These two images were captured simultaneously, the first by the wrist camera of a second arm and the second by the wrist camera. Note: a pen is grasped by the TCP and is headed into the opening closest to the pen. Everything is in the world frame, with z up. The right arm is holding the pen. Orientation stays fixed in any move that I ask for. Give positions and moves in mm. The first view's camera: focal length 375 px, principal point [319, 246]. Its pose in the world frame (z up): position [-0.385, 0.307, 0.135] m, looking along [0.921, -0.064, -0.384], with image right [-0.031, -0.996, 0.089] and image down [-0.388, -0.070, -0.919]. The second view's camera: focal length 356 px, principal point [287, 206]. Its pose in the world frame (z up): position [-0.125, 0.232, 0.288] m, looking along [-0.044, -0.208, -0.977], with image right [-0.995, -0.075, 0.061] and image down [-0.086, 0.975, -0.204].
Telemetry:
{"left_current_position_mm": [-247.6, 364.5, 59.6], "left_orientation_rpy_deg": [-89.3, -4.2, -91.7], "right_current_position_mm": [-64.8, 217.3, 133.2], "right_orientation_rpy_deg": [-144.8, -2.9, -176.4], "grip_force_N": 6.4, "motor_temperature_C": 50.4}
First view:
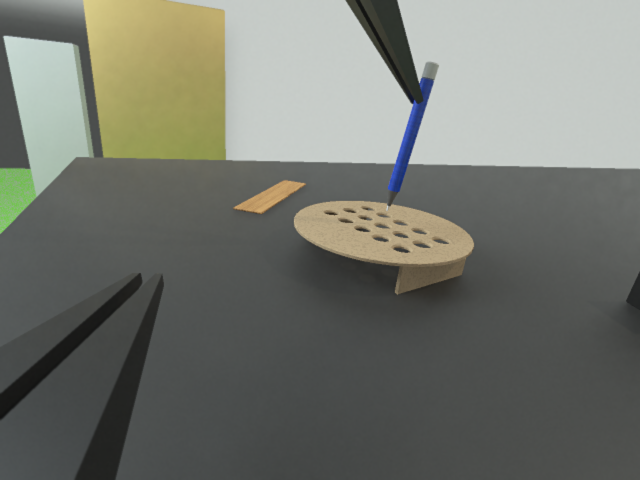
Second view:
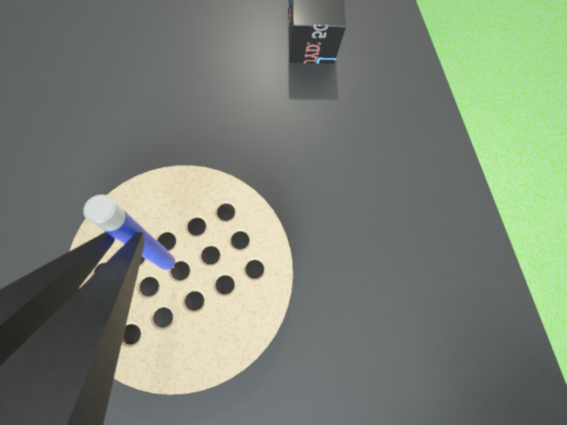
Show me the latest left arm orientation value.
[-89.3, -4.2, -91.7]

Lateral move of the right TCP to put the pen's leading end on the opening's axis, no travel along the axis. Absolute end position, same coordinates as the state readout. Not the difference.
[-66.4, 219.3, 133.2]

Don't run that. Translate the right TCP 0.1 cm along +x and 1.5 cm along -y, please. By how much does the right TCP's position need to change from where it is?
[1.0, -15.0, 0.0]
